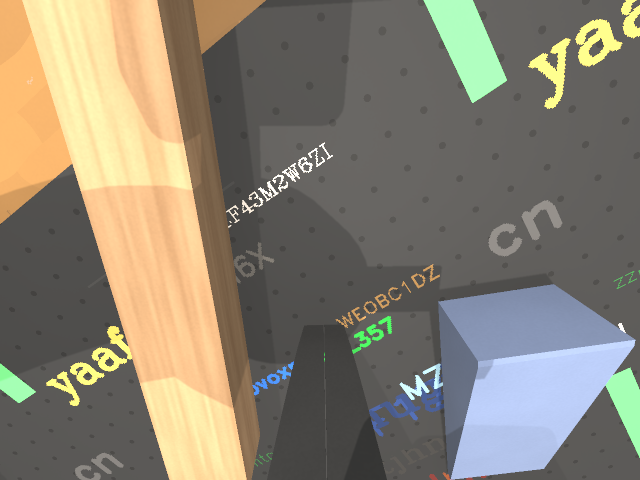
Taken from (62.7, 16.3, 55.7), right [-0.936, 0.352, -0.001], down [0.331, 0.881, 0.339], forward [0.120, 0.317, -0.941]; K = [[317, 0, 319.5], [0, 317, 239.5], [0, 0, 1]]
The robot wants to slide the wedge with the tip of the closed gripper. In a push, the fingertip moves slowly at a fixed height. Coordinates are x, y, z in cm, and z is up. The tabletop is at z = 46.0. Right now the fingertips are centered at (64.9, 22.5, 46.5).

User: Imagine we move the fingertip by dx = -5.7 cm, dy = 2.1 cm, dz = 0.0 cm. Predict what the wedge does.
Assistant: It slides, and turns clockwise by about 30° (seen from above).

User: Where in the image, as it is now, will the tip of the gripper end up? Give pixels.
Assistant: (501, 327)

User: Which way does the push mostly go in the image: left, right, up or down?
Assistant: right

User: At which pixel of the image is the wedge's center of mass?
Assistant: (509, 387)
